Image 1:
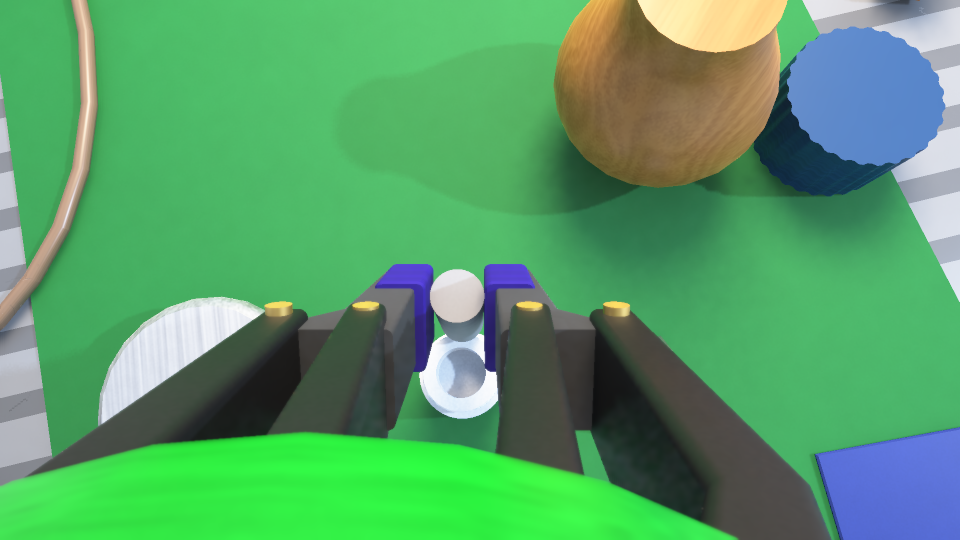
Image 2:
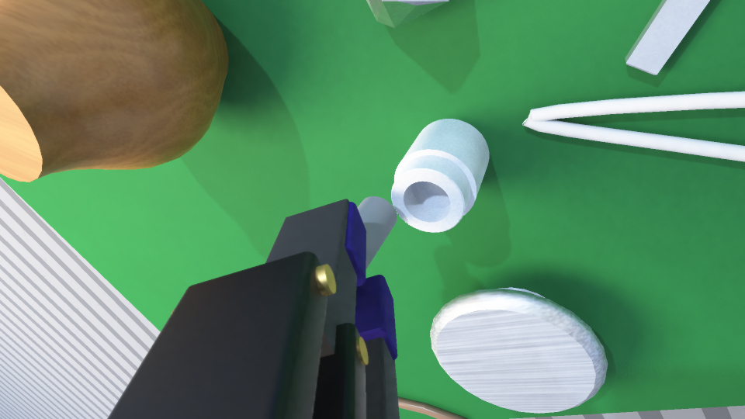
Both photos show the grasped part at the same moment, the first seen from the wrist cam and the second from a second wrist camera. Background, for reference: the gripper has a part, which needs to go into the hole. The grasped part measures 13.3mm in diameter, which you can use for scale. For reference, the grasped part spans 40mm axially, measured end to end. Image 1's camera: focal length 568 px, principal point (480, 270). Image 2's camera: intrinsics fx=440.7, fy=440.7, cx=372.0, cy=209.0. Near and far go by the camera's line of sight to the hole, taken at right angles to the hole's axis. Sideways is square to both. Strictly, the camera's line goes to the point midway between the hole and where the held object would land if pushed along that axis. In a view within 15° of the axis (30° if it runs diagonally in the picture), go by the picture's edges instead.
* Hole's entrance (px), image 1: (460, 372)
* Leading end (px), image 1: (462, 320)
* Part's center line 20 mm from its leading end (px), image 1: (459, 309)
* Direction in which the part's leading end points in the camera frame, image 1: [0.00, 0.24, 0.97]
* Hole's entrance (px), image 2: (426, 202)
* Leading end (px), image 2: (378, 213)
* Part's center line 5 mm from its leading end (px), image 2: (372, 221)
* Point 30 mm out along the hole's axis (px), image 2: (396, 261)
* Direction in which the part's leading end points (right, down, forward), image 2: [0.39, -0.52, 0.76]
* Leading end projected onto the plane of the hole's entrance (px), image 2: (383, 205)
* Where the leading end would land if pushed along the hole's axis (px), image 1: (463, 322)
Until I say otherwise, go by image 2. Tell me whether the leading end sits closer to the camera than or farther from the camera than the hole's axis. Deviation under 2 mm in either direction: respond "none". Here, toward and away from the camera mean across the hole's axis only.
Farther
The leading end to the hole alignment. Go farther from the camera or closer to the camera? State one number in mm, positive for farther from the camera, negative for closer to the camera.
-10.1
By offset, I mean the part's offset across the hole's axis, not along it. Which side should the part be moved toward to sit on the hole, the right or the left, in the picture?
right
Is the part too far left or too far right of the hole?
left
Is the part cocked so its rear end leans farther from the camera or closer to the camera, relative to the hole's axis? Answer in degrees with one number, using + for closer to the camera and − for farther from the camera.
+1
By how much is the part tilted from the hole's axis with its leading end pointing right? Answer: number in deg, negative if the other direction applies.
+2
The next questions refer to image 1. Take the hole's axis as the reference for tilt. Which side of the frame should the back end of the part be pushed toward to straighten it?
Left
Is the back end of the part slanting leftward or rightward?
It slants rightward.
